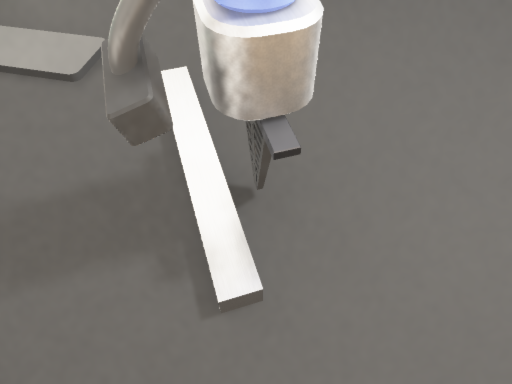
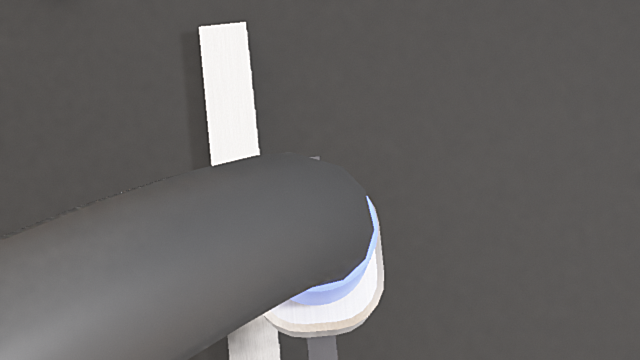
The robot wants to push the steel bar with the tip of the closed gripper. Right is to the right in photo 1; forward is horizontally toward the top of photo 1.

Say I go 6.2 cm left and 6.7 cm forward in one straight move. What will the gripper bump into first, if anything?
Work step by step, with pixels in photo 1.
Path of the gripper's tip: [258, 184] to [188, 127]
Height above the table: 0.9 cm to 0.9 cm
After 5.1 cm, a finger hits the steel bar at [214, 149].
Answer: The steel bar
